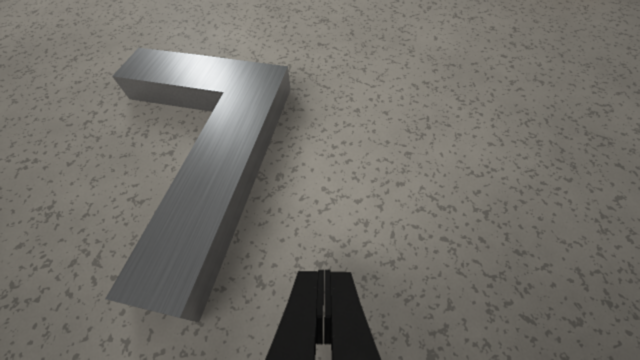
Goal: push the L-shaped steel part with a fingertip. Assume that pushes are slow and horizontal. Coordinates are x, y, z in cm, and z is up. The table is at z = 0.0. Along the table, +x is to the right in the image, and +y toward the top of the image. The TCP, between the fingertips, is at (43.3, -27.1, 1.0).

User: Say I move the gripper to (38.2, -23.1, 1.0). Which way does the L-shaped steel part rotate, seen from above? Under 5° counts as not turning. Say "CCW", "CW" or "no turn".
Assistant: CW

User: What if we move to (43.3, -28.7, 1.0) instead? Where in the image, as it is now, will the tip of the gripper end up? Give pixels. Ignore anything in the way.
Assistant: (324, 330)

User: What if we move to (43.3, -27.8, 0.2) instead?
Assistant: (323, 303)

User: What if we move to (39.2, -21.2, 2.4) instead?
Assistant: (227, 127)
